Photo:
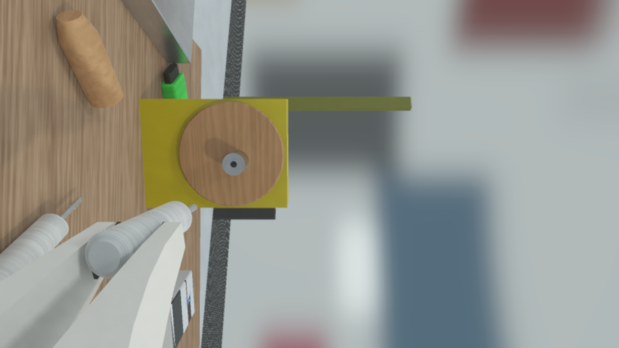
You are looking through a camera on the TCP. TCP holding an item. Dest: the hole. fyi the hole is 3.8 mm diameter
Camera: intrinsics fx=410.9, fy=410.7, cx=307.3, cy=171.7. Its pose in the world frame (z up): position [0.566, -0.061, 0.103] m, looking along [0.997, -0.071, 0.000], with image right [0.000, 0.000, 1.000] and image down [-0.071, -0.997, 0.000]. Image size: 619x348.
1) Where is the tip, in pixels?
(196, 205)
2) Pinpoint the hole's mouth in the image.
(233, 164)
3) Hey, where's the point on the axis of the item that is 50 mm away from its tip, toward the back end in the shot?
(139, 237)
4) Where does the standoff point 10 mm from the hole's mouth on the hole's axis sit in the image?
(230, 166)
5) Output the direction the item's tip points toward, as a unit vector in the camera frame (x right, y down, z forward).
[0.03, -0.09, 1.00]
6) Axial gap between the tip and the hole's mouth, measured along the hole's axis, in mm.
Can't tell exactly when looking along the axis: about 62 to 87 mm. A side view would settle it.
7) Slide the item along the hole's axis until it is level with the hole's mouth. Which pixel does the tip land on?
(233, 172)
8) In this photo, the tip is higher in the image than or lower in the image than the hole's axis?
lower
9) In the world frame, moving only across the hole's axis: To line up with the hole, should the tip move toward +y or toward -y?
+y
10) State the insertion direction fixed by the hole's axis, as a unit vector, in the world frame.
[1.00, 0.09, 0.00]
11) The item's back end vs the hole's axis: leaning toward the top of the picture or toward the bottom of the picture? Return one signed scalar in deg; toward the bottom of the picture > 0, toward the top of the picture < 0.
-4
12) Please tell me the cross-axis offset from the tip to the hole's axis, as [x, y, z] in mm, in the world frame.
[-0.4, 4.7, 0.0]
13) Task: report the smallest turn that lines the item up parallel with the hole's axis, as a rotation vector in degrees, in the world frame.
[0, 2, 4]
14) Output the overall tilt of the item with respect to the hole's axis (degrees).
5 degrees
